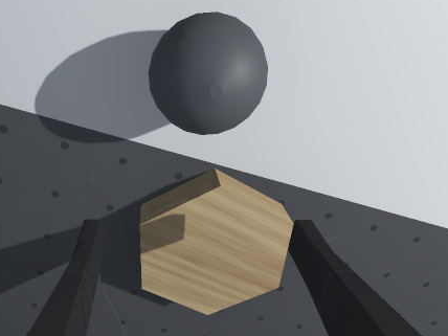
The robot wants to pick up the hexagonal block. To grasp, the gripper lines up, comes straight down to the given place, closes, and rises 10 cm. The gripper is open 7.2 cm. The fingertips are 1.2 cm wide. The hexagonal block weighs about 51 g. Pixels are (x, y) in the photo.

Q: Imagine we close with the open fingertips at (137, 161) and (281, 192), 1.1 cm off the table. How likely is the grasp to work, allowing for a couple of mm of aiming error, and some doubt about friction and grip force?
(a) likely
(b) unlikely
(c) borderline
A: b
